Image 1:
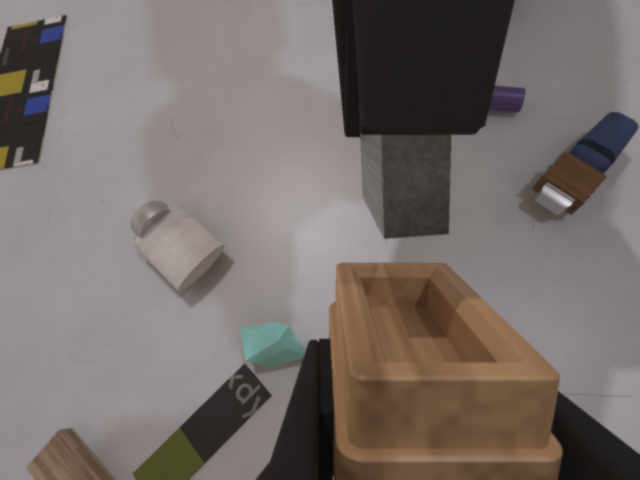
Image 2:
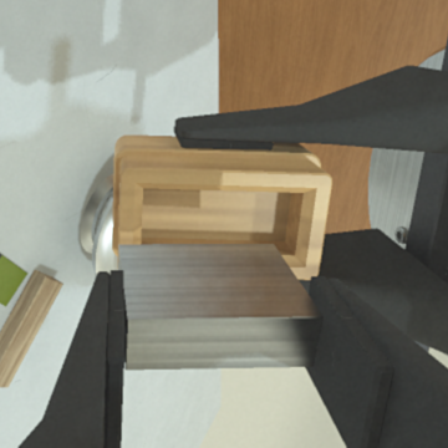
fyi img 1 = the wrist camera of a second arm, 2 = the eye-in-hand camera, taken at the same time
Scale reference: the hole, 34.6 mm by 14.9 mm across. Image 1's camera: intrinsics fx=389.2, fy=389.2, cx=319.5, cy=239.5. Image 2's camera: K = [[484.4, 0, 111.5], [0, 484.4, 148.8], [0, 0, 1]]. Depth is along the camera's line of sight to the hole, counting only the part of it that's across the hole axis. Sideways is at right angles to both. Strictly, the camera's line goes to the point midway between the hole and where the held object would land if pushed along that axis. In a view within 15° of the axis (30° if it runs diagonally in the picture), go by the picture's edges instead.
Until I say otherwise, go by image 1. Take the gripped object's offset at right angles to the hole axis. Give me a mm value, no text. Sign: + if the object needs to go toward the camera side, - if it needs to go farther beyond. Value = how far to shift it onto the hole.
7.1

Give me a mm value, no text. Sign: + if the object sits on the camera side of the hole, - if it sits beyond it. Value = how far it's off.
-7.1

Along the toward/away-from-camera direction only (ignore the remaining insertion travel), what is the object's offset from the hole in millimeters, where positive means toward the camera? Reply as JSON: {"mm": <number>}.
{"mm": -7.1}

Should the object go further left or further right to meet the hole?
right

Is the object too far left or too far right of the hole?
left

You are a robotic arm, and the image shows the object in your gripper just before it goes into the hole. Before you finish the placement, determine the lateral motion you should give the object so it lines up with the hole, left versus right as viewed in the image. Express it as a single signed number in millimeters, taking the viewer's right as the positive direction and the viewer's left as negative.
+3.7 mm

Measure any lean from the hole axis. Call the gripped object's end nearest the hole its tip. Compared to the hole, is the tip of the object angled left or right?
Right.

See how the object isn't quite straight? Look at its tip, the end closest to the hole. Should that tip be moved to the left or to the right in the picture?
Left

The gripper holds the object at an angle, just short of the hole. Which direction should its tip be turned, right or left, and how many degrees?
Left, 3 degrees

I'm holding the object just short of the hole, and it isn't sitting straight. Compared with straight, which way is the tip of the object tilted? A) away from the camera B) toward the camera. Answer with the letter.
A
